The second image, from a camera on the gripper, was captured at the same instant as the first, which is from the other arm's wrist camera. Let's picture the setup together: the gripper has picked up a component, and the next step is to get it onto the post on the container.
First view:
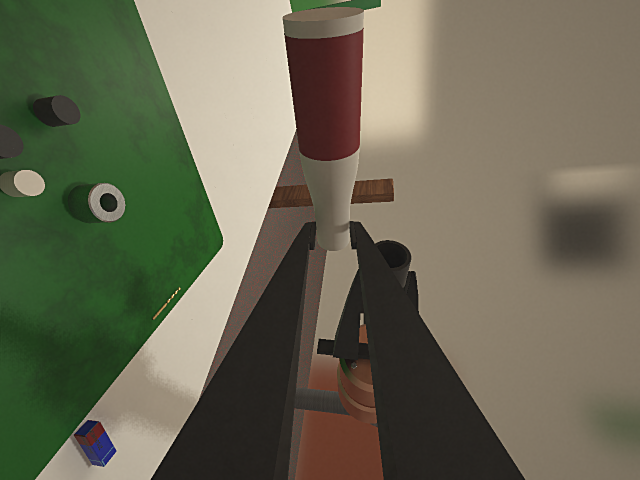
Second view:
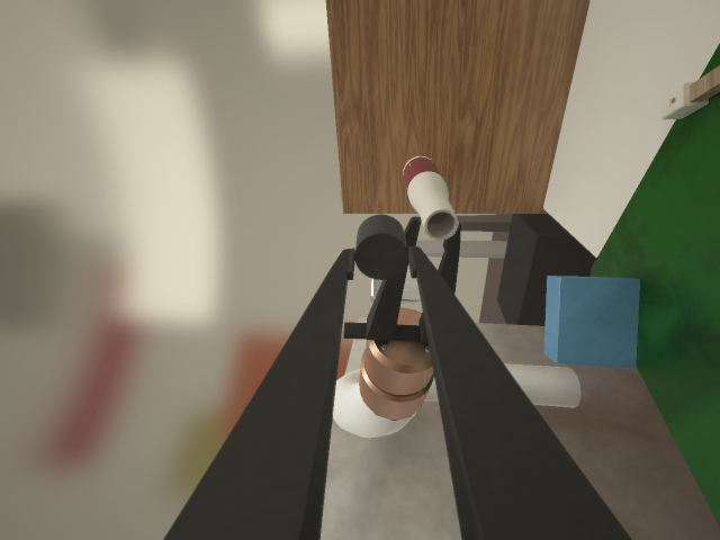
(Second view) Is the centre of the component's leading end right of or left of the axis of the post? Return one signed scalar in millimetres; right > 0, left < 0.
-30

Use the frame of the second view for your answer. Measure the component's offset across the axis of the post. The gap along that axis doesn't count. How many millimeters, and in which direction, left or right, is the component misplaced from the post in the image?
30 mm, left

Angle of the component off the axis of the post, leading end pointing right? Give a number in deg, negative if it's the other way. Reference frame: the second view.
0
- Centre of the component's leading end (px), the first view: [389, 254]
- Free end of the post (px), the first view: [333, 239]
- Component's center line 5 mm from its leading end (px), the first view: [388, 260]
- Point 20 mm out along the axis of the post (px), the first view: [334, 263]
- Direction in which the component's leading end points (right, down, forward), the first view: [-0.07, -0.70, -0.71]
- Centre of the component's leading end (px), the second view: [380, 236]
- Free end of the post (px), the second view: [441, 225]
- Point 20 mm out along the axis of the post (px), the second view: [449, 243]
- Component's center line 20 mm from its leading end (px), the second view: [381, 256]
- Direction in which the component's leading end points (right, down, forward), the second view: [0.04, -0.53, 0.85]
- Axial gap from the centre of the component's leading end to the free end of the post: 9 mm
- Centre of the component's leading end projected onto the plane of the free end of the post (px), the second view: [380, 228]
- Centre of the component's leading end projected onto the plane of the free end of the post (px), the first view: [391, 243]
